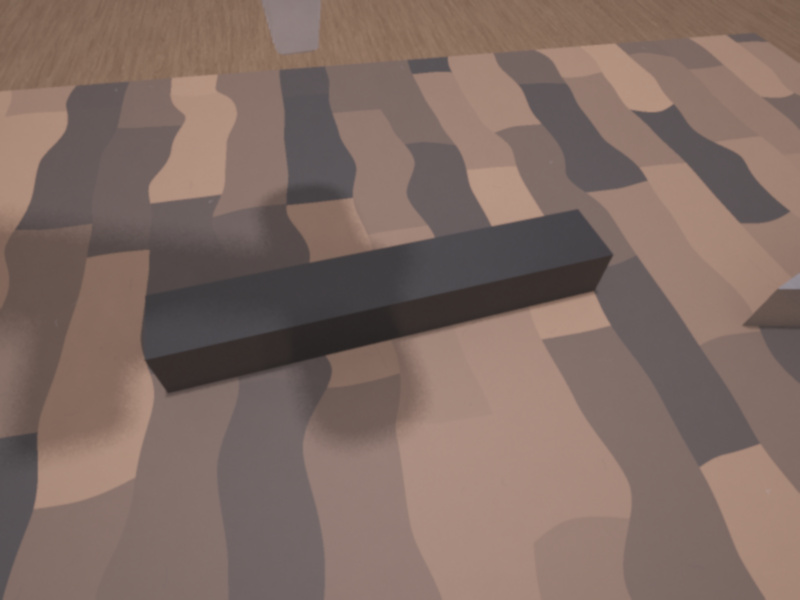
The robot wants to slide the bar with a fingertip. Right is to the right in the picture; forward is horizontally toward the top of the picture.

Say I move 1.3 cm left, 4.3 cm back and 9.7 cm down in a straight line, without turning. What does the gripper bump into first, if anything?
The bar
